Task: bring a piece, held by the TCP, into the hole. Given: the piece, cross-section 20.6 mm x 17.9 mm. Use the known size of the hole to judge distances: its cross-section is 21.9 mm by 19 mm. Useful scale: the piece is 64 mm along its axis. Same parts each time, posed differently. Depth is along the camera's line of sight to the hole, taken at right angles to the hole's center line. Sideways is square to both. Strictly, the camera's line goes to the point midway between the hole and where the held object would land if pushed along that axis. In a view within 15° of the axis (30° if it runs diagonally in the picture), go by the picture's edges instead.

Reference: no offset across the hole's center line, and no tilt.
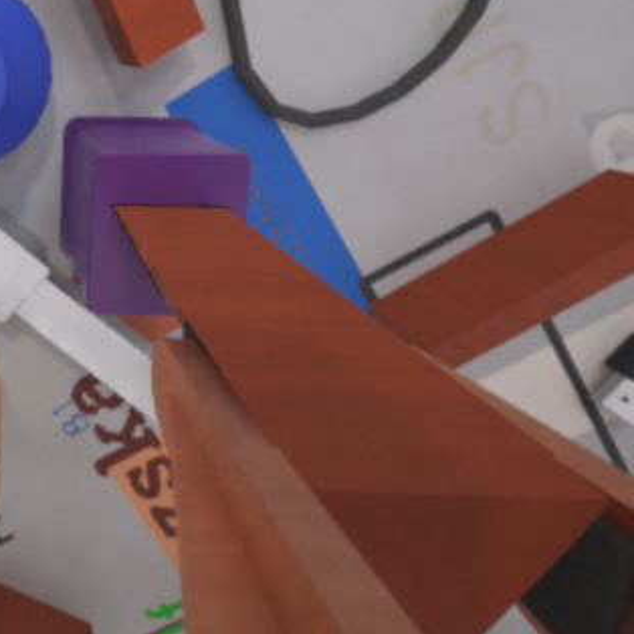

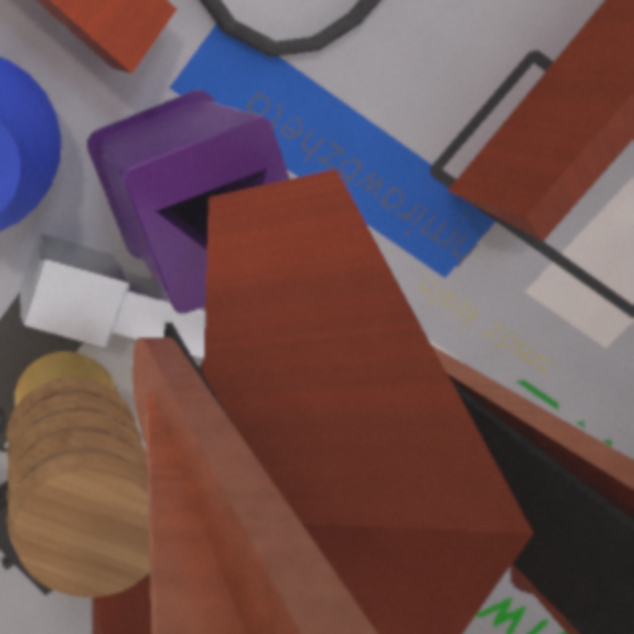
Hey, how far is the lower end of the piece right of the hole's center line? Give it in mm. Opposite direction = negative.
7.7

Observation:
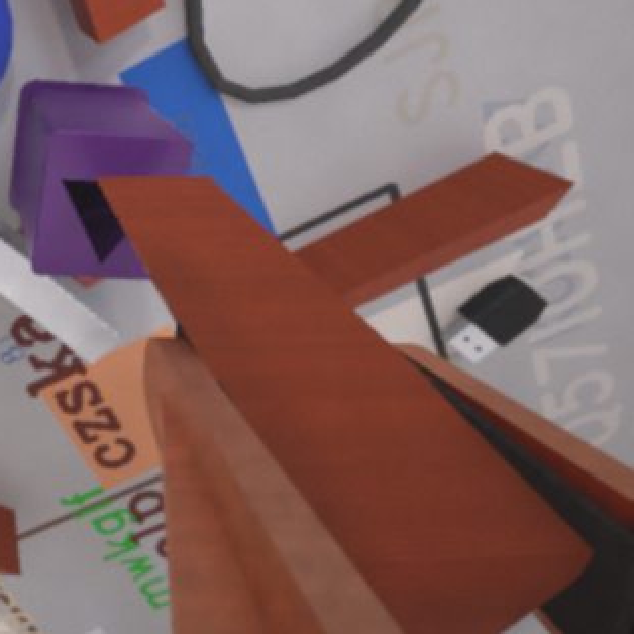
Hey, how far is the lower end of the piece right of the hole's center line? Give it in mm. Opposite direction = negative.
6.5

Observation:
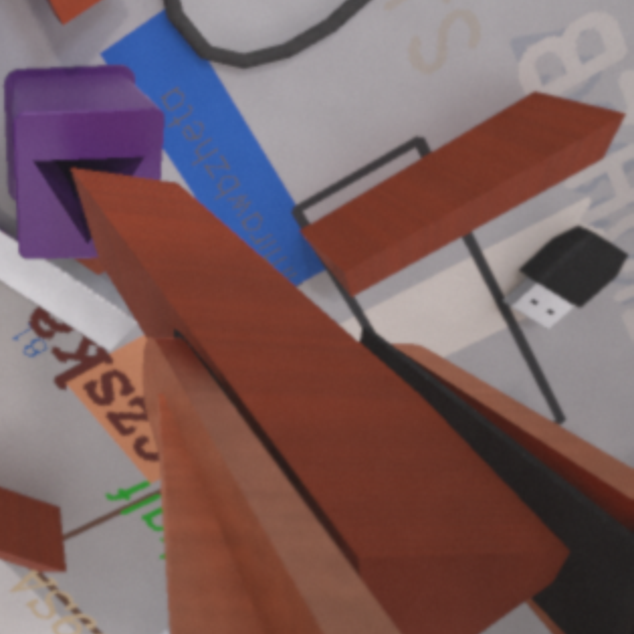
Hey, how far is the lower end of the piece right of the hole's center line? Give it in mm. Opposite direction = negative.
3.7

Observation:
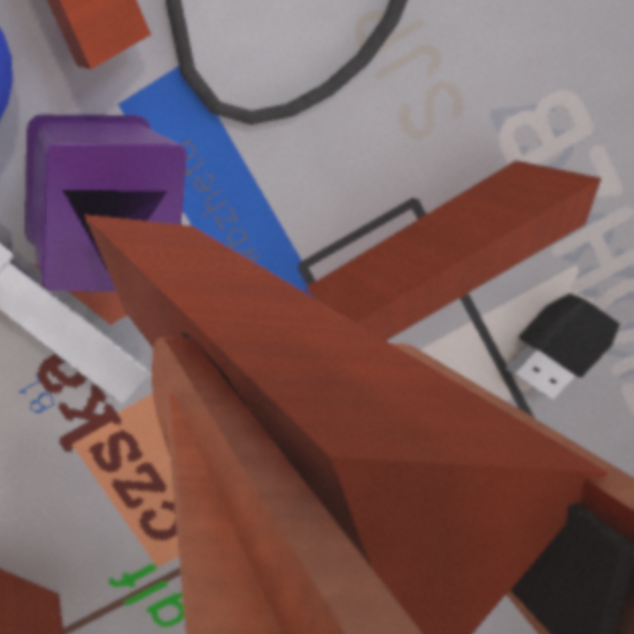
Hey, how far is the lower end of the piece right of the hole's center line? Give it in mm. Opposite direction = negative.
1.4

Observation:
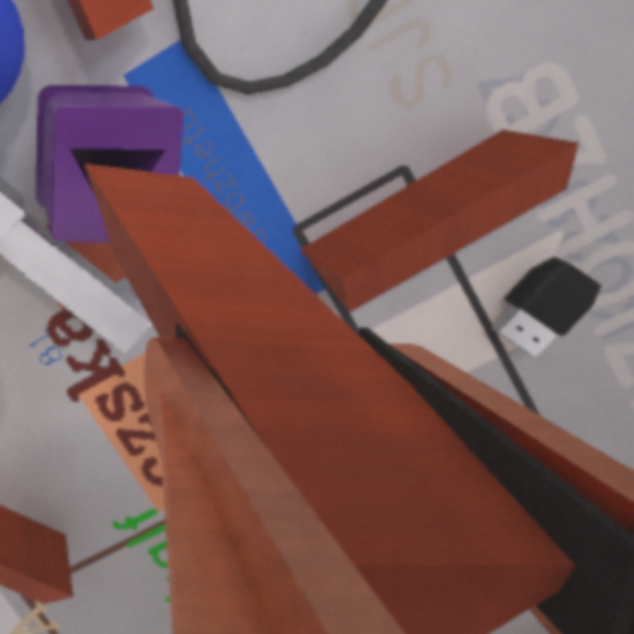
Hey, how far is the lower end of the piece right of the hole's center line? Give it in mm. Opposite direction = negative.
-2.3

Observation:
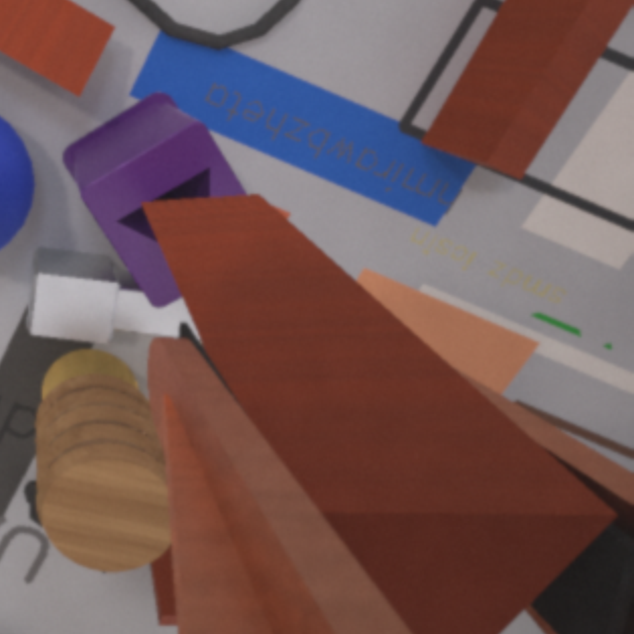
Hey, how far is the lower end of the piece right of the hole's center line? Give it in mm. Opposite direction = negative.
0.9

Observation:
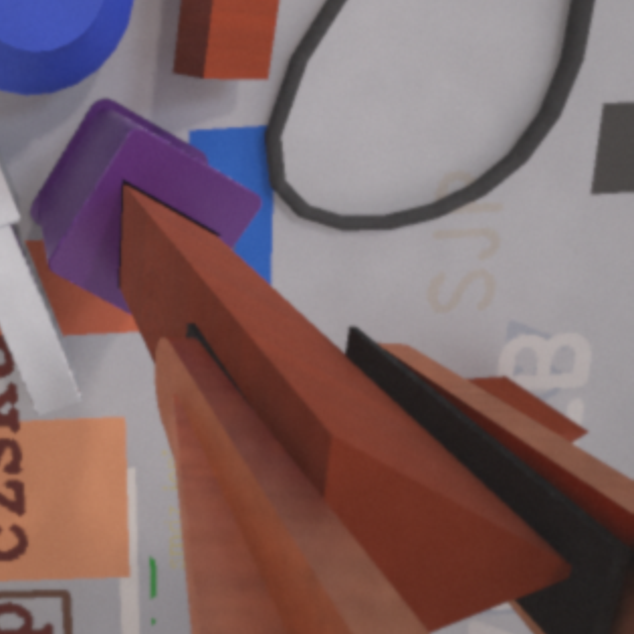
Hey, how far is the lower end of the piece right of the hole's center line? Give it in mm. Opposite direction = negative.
-0.2
